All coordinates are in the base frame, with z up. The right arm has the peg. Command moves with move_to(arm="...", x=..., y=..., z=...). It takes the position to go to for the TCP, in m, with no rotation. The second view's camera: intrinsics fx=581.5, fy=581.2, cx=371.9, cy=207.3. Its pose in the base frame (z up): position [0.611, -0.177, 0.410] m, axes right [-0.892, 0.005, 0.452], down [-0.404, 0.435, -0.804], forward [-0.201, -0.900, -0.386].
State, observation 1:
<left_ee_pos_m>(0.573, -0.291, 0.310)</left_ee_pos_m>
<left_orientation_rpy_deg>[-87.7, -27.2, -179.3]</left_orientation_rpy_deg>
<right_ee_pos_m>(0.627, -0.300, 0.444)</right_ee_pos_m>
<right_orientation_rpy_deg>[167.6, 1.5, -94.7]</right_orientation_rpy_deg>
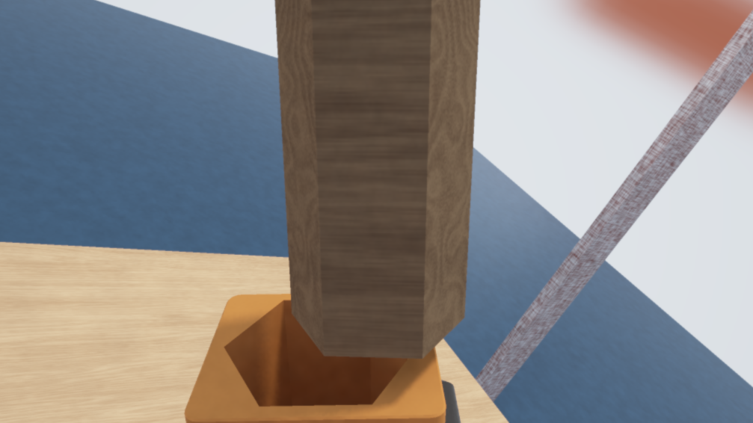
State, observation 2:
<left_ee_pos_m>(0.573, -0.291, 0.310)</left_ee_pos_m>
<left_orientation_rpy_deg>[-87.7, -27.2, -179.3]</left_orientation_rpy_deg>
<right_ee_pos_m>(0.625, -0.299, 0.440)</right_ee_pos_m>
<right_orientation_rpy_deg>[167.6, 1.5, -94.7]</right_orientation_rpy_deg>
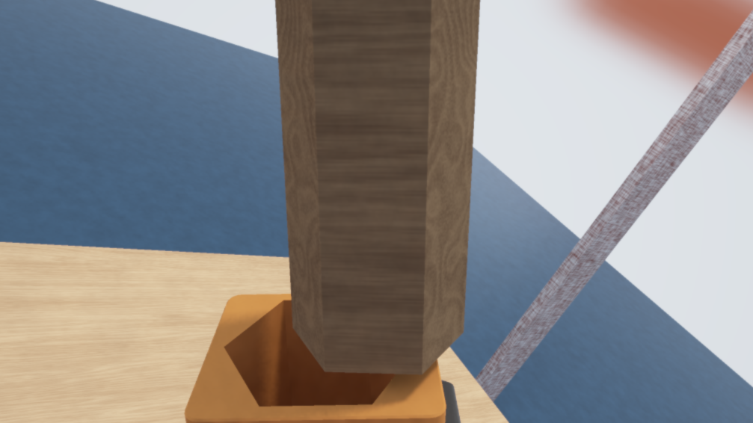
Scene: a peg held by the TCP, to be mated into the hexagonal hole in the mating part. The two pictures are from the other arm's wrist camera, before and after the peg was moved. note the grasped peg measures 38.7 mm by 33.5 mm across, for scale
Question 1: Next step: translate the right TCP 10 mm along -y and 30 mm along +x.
move_to(arm="right", x=0.655, y=-0.309, z=0.440)

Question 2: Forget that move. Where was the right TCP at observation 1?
(0.627, -0.300, 0.444)

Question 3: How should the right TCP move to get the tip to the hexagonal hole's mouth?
move_to(arm="right", x=0.635, y=-0.299, z=0.431)

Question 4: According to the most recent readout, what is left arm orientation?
[-87.7, -27.2, -179.3]
